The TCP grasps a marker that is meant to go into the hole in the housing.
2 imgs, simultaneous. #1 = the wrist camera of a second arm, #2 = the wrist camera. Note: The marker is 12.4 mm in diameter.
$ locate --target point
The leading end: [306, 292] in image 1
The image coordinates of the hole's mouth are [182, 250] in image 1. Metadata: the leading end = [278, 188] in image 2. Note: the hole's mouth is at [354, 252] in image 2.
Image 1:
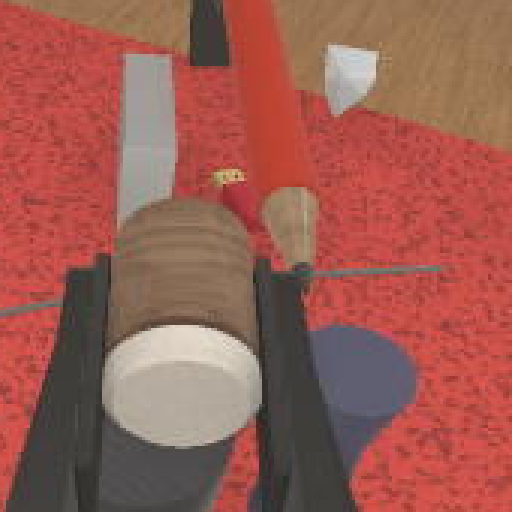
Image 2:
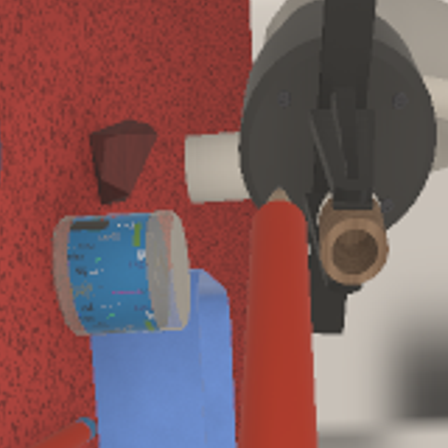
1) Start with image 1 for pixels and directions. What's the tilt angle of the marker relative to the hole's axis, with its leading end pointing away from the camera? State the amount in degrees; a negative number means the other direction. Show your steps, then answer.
Leading end at [306, 292]
50 mm back along its center line: [271, 122]
If it were straight, that would be at [282, 124]
The difference has a component of 3.3 px nearer to the camera
At about 4.11 px/mm, that's 3.3 / 4.11 = 0.8 mm
Its rear end leans asin(0.8 / 50) = 1° that way, so its leading end points further from the camera
Answer: +1
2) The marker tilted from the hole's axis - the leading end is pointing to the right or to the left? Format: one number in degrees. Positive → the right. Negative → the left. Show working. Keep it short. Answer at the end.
Leading end at [306, 292]
50 mm back along its center line: [271, 122]
If it were straight, that would be at [282, 124]
The difference has a component of 10.8 px to the left
At about 4.86 px/mm, that's 10.8 / 4.86 = 2.2 mm
Its rear end leans asin(2.2 / 50) = 3° that way, so its leading end points to the right
Answer: +3
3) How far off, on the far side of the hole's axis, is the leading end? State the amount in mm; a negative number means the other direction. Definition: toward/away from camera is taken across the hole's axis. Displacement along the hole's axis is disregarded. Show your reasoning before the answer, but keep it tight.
Image 1: leading end at [306, 292], hole at [182, 250]
Image 2: leading end at [278, 188], hole at [354, 252]
Let g be the gap along the axis, d the offset away from image 1's camera, and s the offset to the right in image 1
s ≈ 18.1 mm
In image 1 it looks -6.9 mm out along the axis: 0.66 g - 0.74 d + 0.09 s = -6.9
In image 2 it looks -15.8 mm across the axis (right is positive): -0.92 d + 0.38 s = -15.8
Solving: g = 14.7 mm, d = 24.6 mm
Answer: +24.6
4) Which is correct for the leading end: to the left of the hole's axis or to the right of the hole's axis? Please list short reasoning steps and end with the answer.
Leading end at [306, 292], hole at [182, 250]
Gap along the axis ≈ 14.6 mm
Pushed straight in, it lands at [315, 357]
Its miss has a component of 124.3 px to the right
Scale that way ≈ 6.86 px/mm
Offset = 124.3 / 6.86 = 18.1 mm
Answer: Right
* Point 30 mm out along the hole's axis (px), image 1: [182, 127]
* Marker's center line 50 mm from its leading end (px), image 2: [278, 290]
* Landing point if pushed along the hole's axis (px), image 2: [279, 167]
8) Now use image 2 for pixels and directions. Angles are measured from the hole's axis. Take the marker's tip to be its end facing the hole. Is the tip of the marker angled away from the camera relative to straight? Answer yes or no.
no
